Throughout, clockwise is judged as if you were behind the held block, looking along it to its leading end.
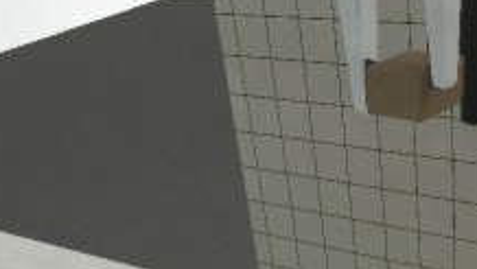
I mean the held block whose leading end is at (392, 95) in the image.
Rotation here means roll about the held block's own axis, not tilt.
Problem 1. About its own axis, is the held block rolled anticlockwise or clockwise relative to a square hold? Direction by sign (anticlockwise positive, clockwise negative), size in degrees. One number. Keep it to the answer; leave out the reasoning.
22.7
